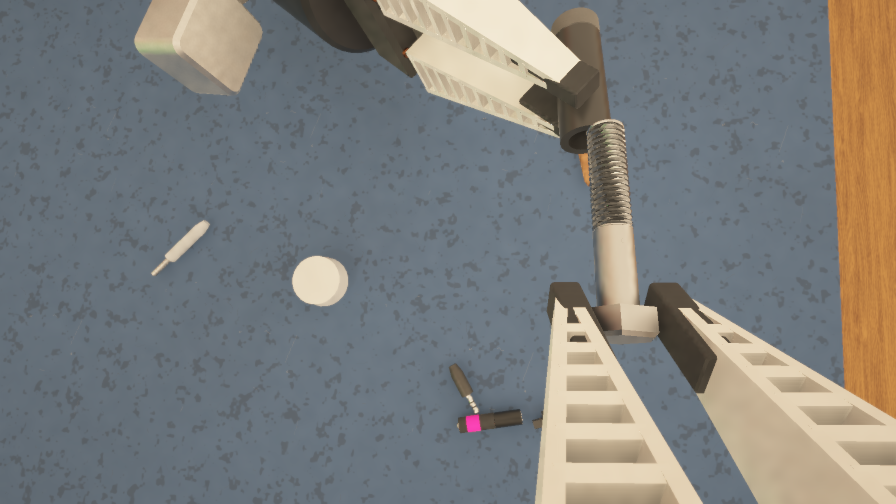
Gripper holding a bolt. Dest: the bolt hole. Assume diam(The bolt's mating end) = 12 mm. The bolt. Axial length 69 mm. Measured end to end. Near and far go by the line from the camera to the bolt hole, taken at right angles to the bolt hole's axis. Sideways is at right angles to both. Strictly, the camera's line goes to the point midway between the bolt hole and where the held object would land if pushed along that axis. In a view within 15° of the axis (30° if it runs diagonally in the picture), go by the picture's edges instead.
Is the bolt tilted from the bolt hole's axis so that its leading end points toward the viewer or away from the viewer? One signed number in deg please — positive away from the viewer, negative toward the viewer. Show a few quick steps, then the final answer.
If it were straight, the bolt would be seen about 57° from end-on
It's seen about 56° from end-on
Its tail end leans 57 - 56 = 1° toward the viewer, so its leading end points away from the viewer
So: +1

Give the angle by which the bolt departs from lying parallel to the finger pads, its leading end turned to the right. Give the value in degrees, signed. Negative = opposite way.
+2

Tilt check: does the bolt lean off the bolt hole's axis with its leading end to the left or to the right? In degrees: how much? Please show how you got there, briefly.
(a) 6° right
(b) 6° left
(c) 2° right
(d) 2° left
Leading end at [605, 129]
50 mm back along its center line: [615, 275]
If it were straight, that would be at [622, 275]
The difference has a component of 6.6 px to the left
At about 3.65 px/mm, that's 6.6 / 3.65 = 1.8 mm
Its tail end leans asin(1.8 / 50) = 2° that way, so its leading end points to the right
So: c

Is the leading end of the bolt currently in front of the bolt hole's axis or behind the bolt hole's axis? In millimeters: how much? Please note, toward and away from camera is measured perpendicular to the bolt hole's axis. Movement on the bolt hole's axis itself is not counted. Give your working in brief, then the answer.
Leading end at [605, 129], bolt hole at [586, 140]
Gap along the axis ≈ 2.7 mm
Pushed straight in, it lands at [604, 122]
Its miss has a component of 14.1 px toward the viewer
Scale that way ≈ 1.62 px/mm
Offset = 14.1 / 1.62 = 8.7 mm
So: in front, 8.7 mm

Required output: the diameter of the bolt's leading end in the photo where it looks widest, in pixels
38 px

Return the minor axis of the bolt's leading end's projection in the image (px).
20 px

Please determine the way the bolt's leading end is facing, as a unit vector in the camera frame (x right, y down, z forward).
[0.05, -0.95, 0.31]

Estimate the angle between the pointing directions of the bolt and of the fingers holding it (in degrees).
44°
